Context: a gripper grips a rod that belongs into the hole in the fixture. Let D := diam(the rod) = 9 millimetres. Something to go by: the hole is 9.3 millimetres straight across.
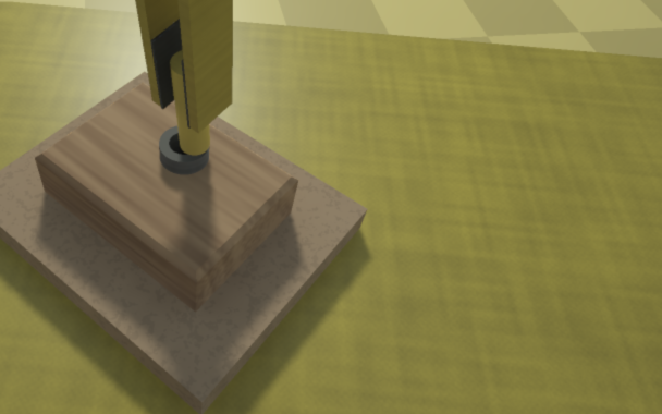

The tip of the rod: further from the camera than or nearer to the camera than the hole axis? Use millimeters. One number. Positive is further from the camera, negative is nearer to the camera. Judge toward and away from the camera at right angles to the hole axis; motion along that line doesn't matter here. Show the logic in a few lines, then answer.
Bottom at (195, 142), hole at (184, 143)
Gap along the axis ≈ 2.3 mm
Pushed straight in, it lands at (194, 148)
Its miss has a component of 4.8 px nearer to the camera
Scale that way ≈ 2.45 px/mm
Offset = 4.8 / 2.45 = 2.0 mm
Final answer: -2.0
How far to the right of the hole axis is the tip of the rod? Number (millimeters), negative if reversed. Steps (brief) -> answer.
Bottom at (195, 142), hole at (184, 143)
Gap along the axis ≈ 2.3 mm
Pushed straight in, it lands at (194, 148)
Its miss has a component of 10.7 px to the right
Scale that way ≈ 3.33 px/mm
Offset = 10.7 / 3.33 = 3.2 mm
Final answer: +3.2
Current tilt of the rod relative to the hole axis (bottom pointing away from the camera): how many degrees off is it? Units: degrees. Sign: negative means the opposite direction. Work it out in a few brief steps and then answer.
If it were straight, the rod would be seen about 43° from end-on
It's seen about 36° from end-on
Its rear end leans 43 - 36 = 7° nearer to the camera, so its bottom points further from the camera
Final answer: +7
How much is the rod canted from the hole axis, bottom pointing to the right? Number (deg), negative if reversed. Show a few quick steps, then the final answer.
Bottom at (195, 142)
10 mm back along its center line: (193, 121)
If it were straight, that would be at (195, 118)
The difference has a component of 2.2 px to the left
At about 3.55 px/mm, that's 2.2 / 3.55 = 0.6 mm
Its rear end leans asin(0.6 / 10) = 3° that way, so its bottom points to the right
Final answer: +3
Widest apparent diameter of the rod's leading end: 30 px
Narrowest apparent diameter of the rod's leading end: 24 px
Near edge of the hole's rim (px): (184, 154)
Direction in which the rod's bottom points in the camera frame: [0.02, 0.53, 0.85]
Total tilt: 8 degrees
